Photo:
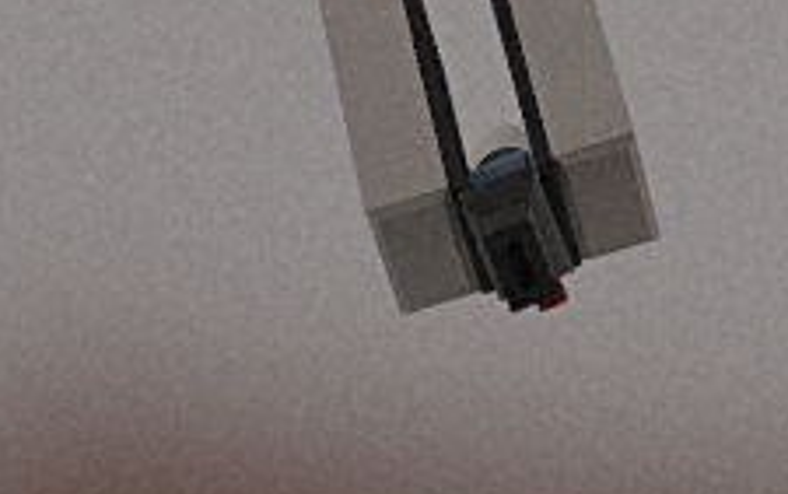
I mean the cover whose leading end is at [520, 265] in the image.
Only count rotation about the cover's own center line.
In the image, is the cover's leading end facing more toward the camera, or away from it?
toward

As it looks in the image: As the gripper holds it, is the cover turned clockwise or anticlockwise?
anticlockwise

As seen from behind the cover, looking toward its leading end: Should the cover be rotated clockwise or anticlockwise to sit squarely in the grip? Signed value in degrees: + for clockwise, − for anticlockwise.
-5.9
